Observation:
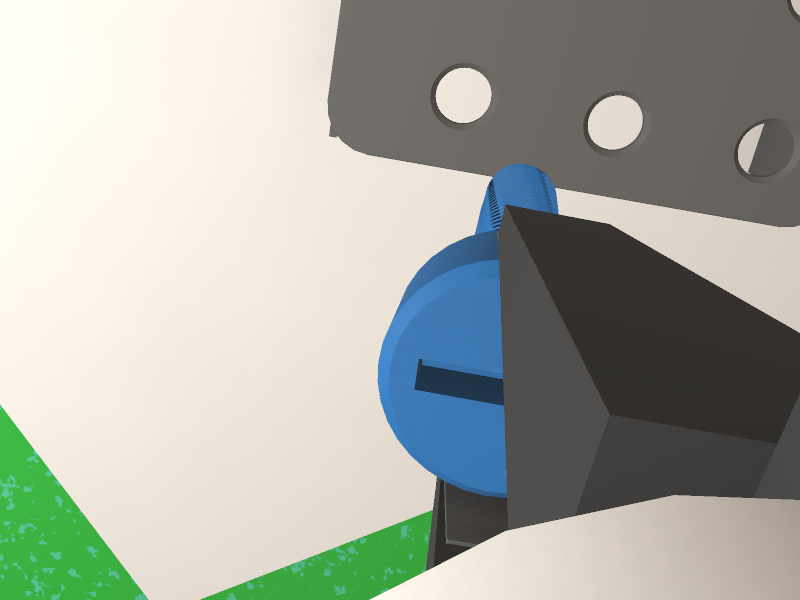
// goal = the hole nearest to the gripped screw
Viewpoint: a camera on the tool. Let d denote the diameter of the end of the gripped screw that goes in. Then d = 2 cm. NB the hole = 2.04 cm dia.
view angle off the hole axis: 11°
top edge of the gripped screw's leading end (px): (522,165)
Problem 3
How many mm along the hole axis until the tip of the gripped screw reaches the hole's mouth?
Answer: Can't tell exactly from nearly end-on: roughly 70 to 104 mm. A side view would help.
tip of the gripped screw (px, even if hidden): (520,197)
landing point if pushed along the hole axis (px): (498,130)
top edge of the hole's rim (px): (464,68)
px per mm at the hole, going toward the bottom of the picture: 2.8
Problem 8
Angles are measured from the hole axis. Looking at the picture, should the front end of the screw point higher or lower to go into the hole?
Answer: higher
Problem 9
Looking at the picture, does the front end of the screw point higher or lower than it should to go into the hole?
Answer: lower
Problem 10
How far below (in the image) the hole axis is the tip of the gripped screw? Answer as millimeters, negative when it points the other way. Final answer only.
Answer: 12.0
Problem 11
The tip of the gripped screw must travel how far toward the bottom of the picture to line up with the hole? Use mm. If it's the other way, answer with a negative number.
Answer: -12.0
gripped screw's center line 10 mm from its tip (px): (519,206)
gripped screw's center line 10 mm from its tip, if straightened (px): (524,208)
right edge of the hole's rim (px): (492,97)
